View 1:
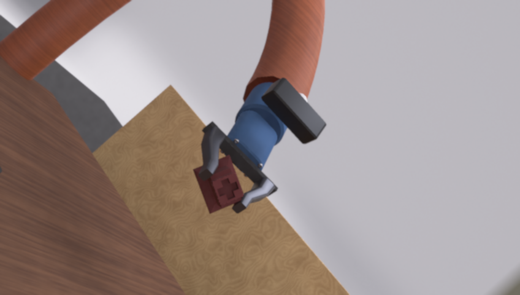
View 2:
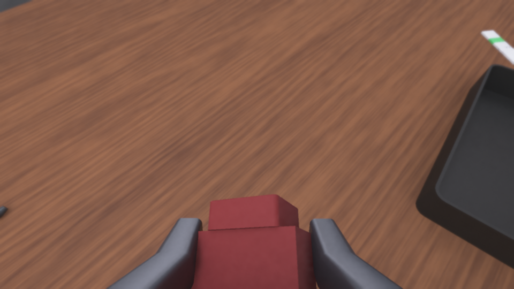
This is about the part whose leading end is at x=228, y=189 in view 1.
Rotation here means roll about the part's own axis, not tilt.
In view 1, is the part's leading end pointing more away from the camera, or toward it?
Toward
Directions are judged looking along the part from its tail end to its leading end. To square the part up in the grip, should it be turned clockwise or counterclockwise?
Clockwise
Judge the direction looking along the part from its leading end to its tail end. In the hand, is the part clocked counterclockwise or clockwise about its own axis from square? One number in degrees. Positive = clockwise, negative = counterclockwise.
24
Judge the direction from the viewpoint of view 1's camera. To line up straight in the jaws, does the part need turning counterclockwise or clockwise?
Counterclockwise
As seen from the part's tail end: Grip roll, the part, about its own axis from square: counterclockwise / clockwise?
Counterclockwise
